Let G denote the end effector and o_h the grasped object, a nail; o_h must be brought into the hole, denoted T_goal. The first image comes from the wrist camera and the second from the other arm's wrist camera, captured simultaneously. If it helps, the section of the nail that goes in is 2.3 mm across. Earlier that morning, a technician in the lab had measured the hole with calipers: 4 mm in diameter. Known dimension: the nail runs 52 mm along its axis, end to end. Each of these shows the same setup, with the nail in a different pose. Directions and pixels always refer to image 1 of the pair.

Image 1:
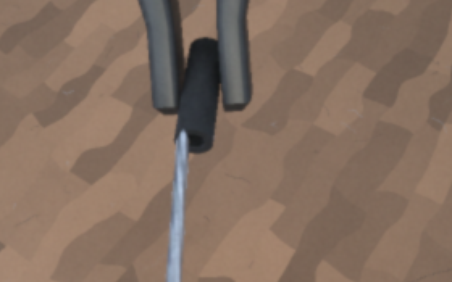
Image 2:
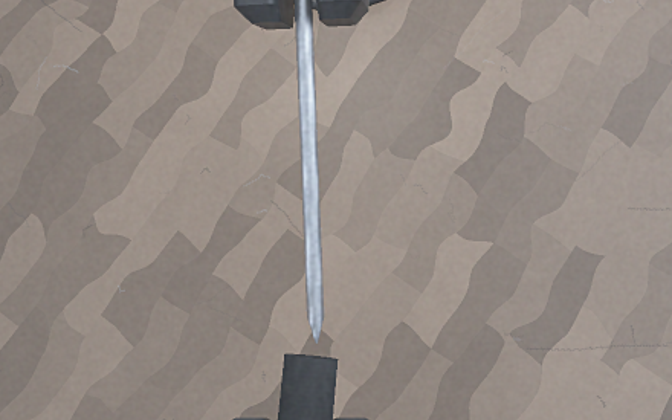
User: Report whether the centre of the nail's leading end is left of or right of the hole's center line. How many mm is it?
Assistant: left, 2 mm

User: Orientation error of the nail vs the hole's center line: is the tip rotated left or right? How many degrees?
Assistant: left, 3°
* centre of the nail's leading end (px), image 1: (183, 129)
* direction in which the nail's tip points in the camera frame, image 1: [0.03, -0.42, 0.91]

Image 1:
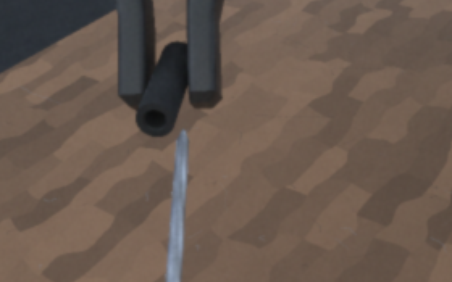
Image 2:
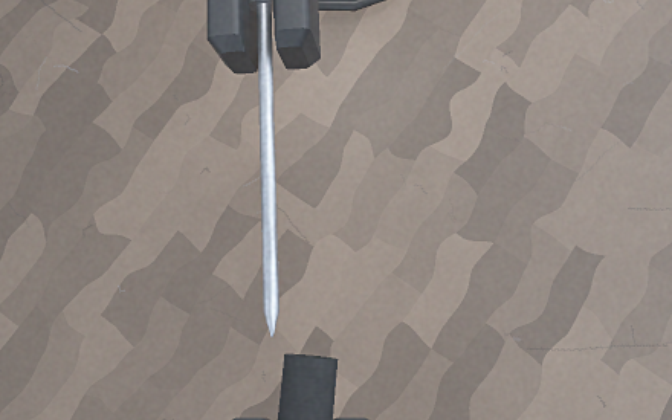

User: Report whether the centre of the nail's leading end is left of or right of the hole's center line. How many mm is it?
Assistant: right, 6 mm

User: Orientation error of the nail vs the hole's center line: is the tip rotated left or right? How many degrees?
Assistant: left, 8°
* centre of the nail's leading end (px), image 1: (183, 129)
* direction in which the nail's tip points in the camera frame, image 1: [0.03, -0.42, 0.91]

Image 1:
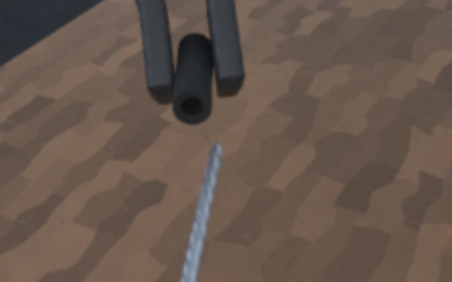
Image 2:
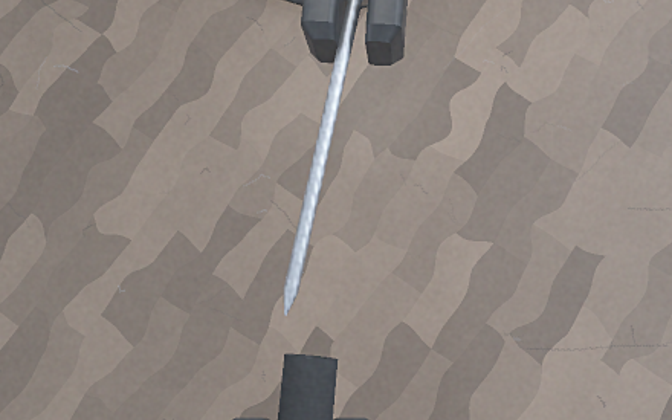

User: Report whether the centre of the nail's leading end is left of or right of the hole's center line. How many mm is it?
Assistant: right, 5 mm

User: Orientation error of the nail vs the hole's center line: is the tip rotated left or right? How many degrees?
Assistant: right, 7°
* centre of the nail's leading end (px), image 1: (218, 141)
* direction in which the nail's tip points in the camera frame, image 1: [0.15, -0.37, 0.92]

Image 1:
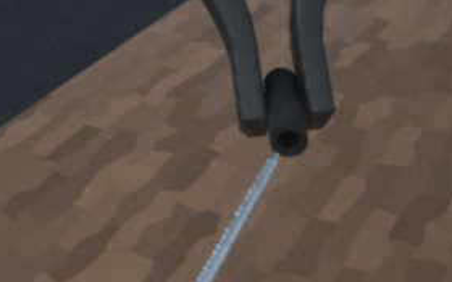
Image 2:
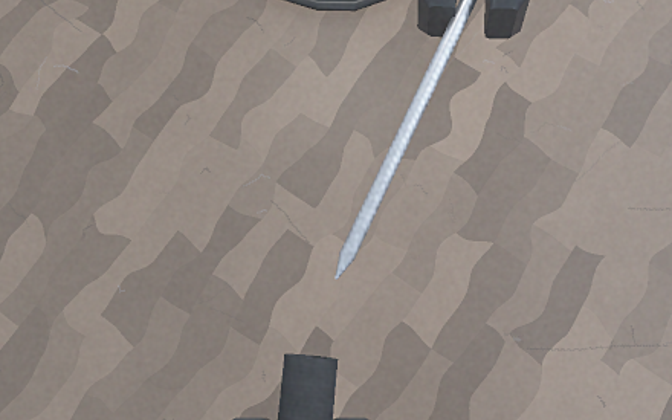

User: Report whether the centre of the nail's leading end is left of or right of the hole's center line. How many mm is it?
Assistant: left, 2 mm

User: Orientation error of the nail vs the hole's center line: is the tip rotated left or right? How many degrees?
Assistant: right, 21°
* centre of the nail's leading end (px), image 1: (278, 154)
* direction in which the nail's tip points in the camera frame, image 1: [0.40, -0.33, 0.86]
